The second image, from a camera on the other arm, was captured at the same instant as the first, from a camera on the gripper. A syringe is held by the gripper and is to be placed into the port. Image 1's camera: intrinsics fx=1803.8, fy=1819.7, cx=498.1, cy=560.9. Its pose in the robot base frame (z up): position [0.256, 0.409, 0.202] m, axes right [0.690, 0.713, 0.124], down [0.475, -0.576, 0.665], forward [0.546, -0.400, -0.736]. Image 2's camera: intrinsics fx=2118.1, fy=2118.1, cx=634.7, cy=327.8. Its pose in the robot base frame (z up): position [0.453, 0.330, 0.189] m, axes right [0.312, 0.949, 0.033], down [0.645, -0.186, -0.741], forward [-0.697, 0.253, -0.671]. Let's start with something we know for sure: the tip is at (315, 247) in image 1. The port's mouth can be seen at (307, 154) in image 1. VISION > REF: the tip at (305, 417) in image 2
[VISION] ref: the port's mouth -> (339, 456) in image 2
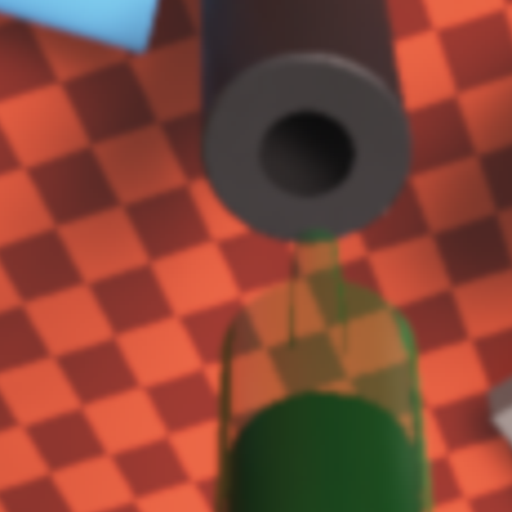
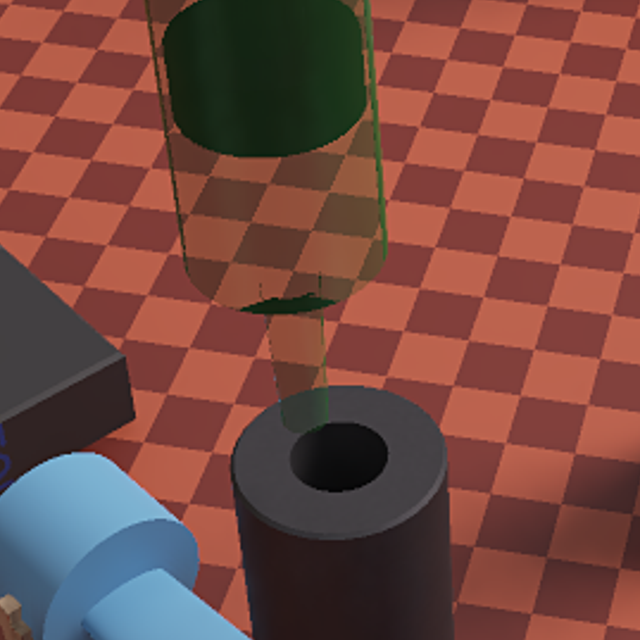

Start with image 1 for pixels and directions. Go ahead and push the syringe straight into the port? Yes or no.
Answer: No. Move the syringe 4.5 mm towards the camera. Then slide it straight in.
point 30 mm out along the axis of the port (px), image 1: (324, 341)
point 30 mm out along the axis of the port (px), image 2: (316, 198)
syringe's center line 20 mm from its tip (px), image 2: (284, 235)
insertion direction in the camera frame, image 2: [-0.03, 0.74, 0.67]
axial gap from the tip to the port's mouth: 8.8 mm
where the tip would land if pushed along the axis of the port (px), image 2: (312, 488)
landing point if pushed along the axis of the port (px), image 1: (310, 197)
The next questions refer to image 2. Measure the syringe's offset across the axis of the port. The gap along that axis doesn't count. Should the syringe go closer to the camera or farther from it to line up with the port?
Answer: Farther
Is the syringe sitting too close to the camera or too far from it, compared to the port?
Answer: Too close
